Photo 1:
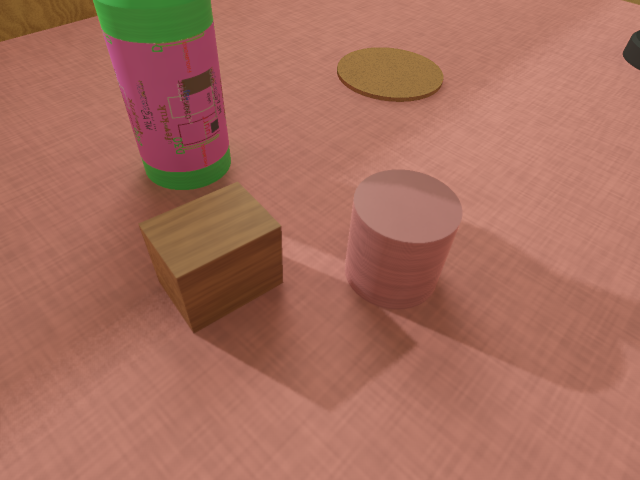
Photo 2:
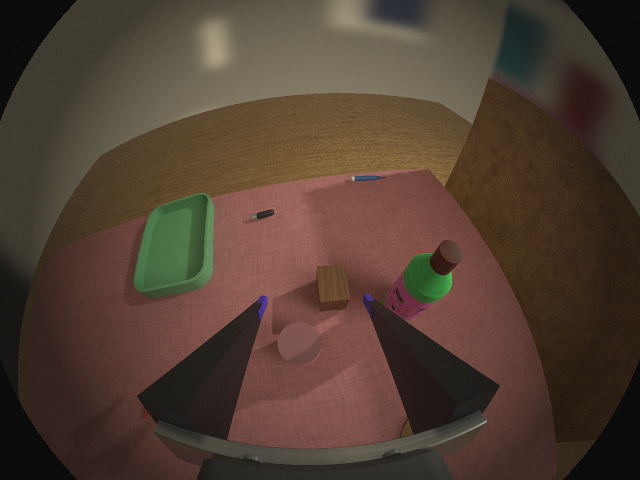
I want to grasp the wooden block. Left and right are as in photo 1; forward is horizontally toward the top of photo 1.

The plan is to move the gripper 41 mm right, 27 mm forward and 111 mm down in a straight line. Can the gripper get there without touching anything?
Yes
